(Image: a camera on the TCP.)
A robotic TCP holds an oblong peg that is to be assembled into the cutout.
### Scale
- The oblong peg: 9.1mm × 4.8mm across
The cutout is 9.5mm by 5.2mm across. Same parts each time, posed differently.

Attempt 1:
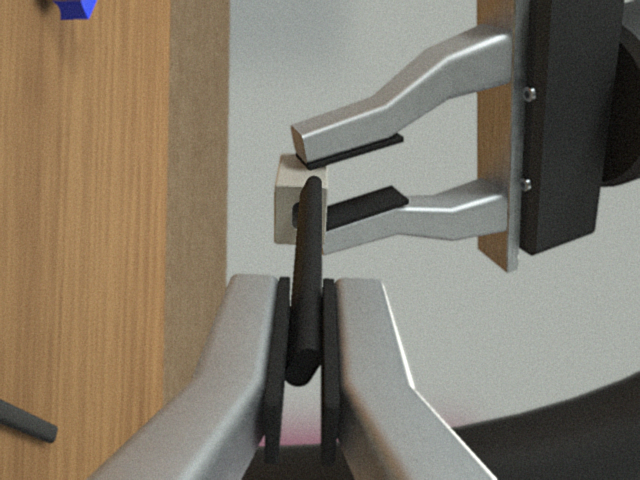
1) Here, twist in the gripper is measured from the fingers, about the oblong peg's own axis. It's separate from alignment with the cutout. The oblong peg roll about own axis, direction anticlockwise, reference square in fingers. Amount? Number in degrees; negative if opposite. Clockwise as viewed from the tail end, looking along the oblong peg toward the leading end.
-24

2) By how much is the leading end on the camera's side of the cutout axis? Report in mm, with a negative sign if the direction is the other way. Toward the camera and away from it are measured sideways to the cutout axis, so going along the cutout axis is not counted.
9.4

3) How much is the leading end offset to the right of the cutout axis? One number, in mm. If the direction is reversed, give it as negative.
2.7

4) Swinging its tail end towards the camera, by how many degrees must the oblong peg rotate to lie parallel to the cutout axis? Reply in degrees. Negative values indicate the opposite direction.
0
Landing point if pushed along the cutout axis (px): [310, 189]
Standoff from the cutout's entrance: 0.2 mm

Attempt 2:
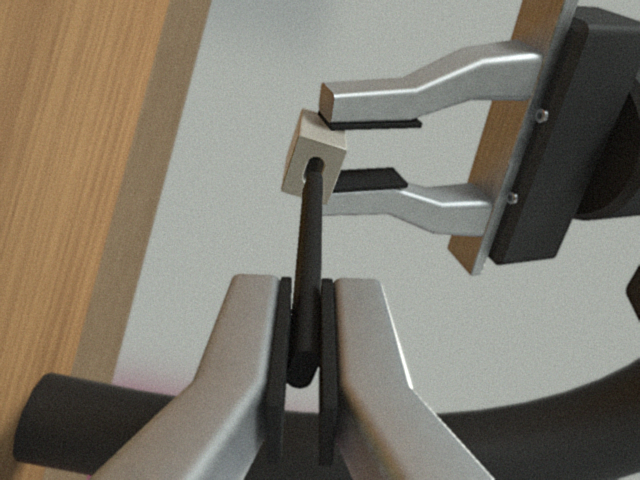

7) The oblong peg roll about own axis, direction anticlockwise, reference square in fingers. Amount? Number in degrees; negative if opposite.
-16

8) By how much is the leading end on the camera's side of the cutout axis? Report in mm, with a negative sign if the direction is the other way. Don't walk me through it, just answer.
0.0

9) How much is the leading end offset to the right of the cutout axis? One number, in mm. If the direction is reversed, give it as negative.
-0.1

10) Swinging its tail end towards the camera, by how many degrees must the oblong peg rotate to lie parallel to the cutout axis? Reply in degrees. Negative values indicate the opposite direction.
0
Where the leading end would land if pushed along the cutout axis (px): [313, 171]
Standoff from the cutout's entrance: 10.6 mm

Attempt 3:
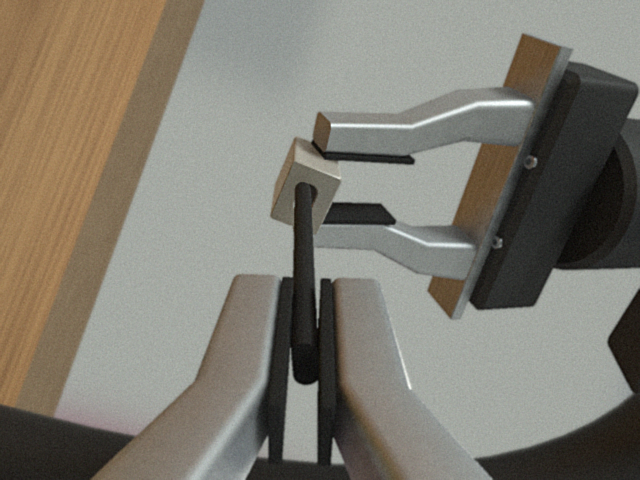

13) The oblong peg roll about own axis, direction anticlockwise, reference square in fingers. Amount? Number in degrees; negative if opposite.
6

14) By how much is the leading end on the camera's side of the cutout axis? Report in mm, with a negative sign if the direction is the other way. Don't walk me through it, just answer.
1.9

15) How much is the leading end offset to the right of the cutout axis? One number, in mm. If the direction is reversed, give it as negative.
-0.7

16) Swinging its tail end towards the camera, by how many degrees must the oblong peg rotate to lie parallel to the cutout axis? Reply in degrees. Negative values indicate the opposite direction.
1
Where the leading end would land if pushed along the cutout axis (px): [303, 193]
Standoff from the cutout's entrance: 2.5 mm
